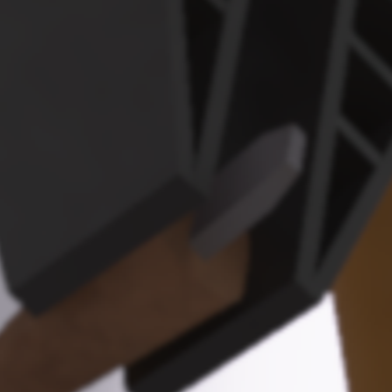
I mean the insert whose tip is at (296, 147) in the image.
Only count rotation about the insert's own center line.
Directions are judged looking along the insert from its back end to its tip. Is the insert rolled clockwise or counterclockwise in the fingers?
counterclockwise
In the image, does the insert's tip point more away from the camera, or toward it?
toward
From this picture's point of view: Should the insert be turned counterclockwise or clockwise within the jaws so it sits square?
counterclockwise
